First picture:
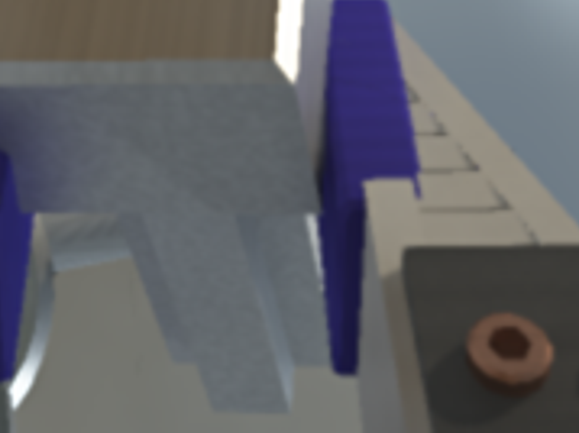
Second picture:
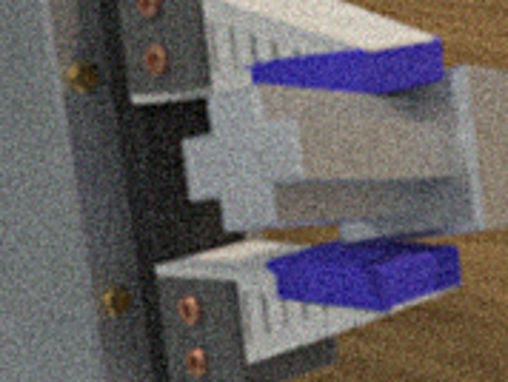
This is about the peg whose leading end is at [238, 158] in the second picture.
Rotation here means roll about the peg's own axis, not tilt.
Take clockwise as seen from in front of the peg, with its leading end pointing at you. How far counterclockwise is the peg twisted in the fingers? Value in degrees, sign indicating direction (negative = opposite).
6.7
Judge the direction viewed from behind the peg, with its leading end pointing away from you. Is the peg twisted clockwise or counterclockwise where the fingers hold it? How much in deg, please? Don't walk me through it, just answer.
clockwise, 6.7°
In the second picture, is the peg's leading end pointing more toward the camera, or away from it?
toward
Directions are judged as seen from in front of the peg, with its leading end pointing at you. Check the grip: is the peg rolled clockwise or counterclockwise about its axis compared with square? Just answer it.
counterclockwise
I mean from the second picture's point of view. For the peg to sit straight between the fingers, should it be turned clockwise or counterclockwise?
clockwise
